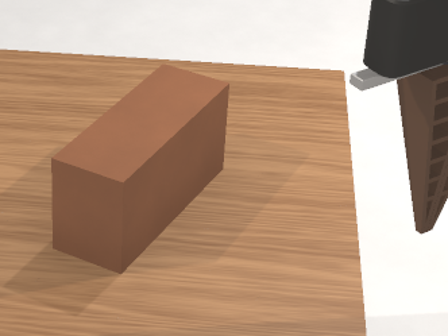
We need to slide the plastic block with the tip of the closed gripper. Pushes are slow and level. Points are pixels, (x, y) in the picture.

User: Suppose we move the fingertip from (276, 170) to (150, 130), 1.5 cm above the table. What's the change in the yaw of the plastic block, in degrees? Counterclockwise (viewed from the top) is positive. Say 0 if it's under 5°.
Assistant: 41

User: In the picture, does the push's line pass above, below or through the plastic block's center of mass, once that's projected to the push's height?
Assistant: Above it

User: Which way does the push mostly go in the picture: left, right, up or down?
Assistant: left
